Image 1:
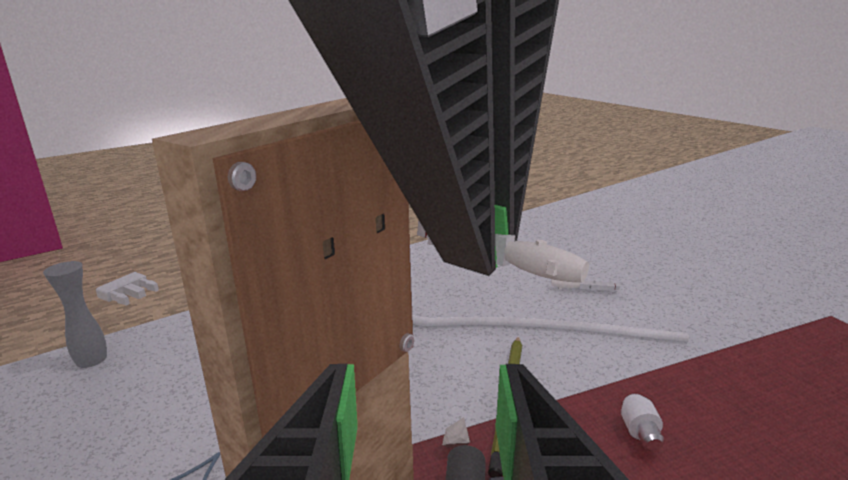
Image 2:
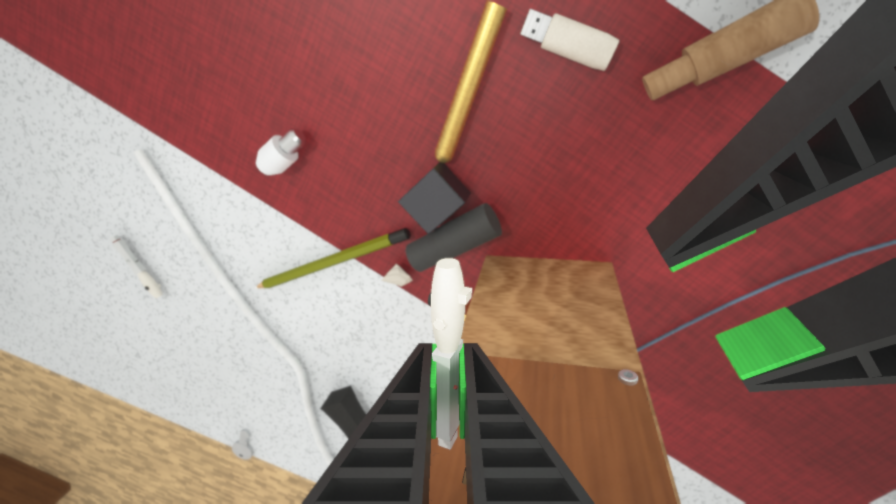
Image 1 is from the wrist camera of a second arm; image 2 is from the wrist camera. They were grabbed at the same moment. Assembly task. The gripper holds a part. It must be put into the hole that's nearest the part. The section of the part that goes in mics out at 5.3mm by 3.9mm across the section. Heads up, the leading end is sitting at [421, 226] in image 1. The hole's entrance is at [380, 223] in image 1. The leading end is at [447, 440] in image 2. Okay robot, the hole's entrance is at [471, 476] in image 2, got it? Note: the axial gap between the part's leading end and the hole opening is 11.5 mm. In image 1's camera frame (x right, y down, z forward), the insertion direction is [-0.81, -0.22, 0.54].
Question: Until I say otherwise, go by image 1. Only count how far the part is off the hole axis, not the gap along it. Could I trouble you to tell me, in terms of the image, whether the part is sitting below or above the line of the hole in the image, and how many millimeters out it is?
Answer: Above, 2.2 mm

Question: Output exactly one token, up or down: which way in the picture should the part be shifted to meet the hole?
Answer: down

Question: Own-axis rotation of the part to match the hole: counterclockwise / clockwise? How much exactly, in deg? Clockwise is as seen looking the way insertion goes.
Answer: Counterclockwise, 11.5°

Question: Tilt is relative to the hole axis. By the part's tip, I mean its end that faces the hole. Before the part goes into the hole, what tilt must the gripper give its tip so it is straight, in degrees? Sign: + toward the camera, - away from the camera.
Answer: +1.8°

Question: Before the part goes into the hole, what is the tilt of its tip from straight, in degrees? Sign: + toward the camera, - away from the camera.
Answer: -1.8°

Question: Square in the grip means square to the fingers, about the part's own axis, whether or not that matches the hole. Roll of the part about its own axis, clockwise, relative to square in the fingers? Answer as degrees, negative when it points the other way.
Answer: +23.8

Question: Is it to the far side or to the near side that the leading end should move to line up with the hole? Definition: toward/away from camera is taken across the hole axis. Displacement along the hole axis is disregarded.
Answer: Near side

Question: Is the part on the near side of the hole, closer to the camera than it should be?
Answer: No

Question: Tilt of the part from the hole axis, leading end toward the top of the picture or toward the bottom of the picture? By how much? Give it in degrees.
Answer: Up, 1.0°

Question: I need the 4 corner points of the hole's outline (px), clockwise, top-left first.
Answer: [375, 217], [384, 212], [385, 229], [376, 234]

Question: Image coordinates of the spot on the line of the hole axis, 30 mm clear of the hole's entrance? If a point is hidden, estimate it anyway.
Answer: [457, 243]

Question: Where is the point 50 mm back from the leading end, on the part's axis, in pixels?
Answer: [563, 266]

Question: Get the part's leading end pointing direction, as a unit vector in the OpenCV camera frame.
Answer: [-0.79, -0.23, 0.57]

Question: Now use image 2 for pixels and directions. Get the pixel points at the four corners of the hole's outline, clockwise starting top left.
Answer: [465, 466], [480, 468], [477, 486], [461, 483]

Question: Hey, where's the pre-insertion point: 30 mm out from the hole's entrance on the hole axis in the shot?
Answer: [469, 395]

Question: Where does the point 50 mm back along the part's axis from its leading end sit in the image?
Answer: [447, 287]

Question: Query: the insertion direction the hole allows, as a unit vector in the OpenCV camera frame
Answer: [0.04, 0.91, 0.40]

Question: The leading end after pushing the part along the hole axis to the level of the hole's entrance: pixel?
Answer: [449, 469]

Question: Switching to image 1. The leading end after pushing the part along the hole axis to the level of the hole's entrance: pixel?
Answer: [393, 220]
